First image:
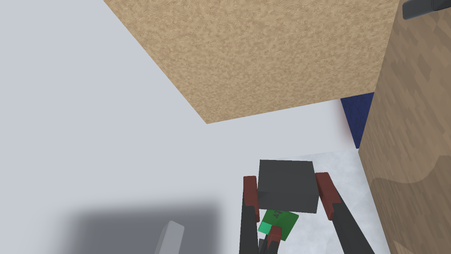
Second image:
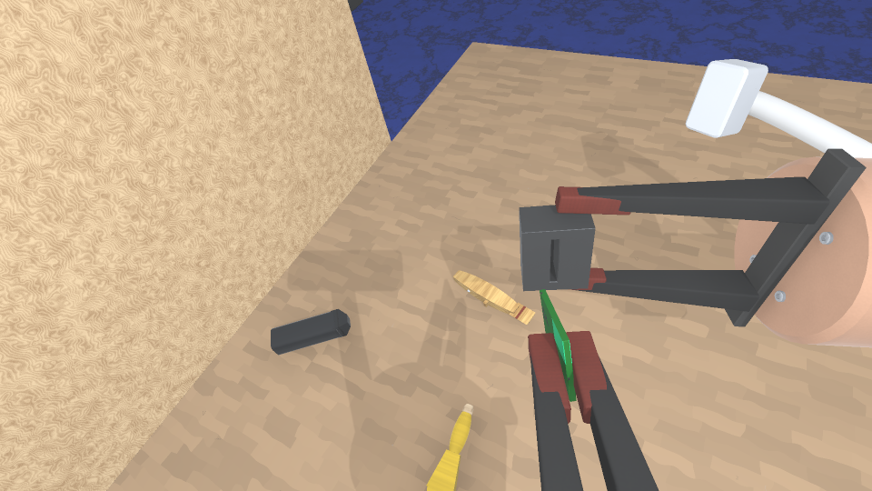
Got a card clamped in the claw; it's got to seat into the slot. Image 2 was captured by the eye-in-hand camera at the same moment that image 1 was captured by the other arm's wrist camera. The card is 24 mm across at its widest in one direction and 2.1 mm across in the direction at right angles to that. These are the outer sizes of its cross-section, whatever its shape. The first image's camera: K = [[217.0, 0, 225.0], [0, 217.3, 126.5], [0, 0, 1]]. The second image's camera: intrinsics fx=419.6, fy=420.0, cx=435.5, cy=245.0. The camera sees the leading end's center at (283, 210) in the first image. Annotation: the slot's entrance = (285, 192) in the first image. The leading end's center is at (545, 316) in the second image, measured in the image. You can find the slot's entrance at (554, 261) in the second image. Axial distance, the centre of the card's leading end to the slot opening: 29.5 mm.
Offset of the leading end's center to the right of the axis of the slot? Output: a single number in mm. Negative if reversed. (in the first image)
-0.4

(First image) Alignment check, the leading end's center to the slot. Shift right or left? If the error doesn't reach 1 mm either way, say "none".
none

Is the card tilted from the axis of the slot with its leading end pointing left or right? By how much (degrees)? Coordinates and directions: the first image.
Right, 18°

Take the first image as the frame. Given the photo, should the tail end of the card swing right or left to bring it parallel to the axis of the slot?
Right

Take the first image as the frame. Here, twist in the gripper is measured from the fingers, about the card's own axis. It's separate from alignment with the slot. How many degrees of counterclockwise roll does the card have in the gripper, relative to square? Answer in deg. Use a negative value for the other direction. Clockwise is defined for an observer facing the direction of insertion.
5

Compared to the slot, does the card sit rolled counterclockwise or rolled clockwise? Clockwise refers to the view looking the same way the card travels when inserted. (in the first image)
Counterclockwise

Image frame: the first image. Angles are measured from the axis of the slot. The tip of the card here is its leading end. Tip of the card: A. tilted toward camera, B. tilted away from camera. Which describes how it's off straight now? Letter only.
B

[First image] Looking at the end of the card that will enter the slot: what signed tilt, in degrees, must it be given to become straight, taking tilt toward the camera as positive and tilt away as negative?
8°

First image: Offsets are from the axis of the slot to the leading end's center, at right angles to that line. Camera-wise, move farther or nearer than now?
Nearer

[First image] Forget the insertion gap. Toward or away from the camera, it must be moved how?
Toward the camera
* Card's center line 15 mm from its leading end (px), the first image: (277, 222)
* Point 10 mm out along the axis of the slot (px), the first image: (284, 201)
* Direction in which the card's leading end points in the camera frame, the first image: [0.21, -0.85, -0.48]
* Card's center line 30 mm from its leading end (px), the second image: (568, 368)
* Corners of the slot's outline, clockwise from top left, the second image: (551, 240), (559, 239), (556, 281), (549, 282)
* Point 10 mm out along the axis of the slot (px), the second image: (557, 278)
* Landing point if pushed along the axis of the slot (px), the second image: (538, 262)
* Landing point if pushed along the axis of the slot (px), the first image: (284, 184)

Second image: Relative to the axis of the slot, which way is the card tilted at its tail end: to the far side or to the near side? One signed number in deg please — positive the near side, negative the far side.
17

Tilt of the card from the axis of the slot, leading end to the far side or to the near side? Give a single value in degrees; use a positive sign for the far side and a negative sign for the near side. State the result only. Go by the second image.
17
